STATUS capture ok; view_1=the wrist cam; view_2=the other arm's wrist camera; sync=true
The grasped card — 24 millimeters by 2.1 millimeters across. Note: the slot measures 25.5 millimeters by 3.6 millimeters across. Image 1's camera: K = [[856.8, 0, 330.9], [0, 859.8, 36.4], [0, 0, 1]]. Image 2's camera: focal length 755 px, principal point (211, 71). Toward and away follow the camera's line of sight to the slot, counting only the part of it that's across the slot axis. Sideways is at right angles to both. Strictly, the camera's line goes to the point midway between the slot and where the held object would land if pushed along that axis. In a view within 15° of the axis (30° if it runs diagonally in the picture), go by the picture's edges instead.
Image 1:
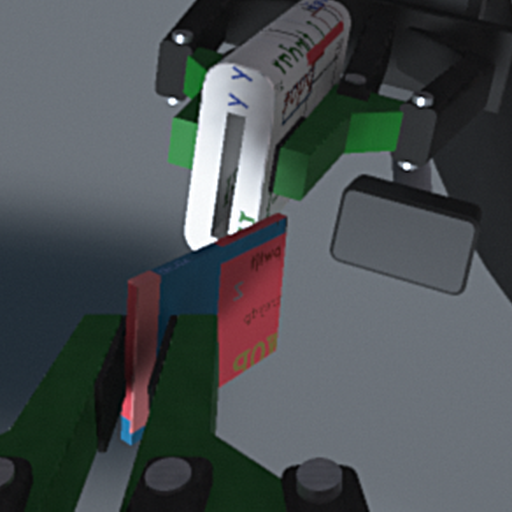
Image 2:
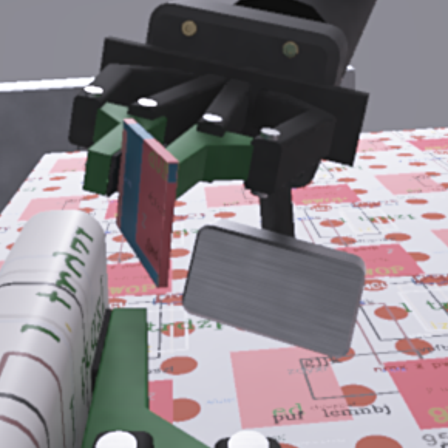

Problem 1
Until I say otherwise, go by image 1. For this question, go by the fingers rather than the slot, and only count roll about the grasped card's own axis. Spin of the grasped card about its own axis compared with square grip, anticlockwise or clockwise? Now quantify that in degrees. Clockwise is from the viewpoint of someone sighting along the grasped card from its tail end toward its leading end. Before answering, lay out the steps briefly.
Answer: Across its leading end, its midline runs from (272, 347) to (283, 214)
Square in the fingers, that would run from (278, 350) to (277, 211)
So it's rolled about 6° clockwise
So: Clockwise, 6 deg
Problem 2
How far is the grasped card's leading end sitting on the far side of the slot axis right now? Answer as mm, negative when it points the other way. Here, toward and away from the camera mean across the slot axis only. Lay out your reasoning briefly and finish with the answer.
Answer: Image 1: leading end at (277, 281), slot at (227, 178)
Image 2: leading end at (168, 226), slot at (68, 308)
Let g be the gap along the axis, d the offset away from image 1's camera, and s the offset to the right in image 1
s ≈ 17.6 mm
In image 1 it looks 6.8 mm out along the axis: 0.55 g + 0.83 d - 0.08 s = 6.8
In image 2 it looks 12.2 mm across the axis (right is positive): -0.69 d + 0.72 s = 12.2
Solving: g = 13.9 mm, d = 0.7 mm
So: +0.7
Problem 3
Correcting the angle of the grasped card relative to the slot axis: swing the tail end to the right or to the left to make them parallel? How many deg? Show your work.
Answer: Leading end at (277, 281)
30 mm back along its center line: (140, 358)
If it were straight, that would be at (204, 401)
The difference has a component of 76.9 px to the left
At about 7.46 px/mm, that's 76.9 / 7.46 = 10.3 mm
Its tail end leans asin(10.3 / 30) = 20° that way, so its leading end points to the right
So: Right, 20 deg
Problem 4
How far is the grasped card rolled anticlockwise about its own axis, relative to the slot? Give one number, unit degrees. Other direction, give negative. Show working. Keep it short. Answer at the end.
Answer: Across its leading end, its midline runs from (272, 347) to (283, 214)
Matched to the slot, that would run from (265, 343) to (290, 217)
So it's rolled about 7° anticlockwise
So: +7
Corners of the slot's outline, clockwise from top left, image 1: (227, 111), (246, 117), (227, 242), (209, 236)
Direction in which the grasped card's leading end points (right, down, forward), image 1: [0.58, -0.12, 0.81]
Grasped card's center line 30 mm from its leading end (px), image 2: (126, 175)
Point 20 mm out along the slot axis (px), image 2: (88, 250)
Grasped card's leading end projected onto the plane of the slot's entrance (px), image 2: (163, 264)
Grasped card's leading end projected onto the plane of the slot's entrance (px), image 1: (302, 241)
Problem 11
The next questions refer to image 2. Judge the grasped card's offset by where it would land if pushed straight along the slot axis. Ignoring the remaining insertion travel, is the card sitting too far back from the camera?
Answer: No.
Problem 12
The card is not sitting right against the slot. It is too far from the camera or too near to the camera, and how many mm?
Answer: Too near to the camera, by 11.6 mm.
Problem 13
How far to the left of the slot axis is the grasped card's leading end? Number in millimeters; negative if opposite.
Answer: -13.3
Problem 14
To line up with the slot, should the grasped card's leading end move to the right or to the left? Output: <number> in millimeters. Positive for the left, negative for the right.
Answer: +13.3
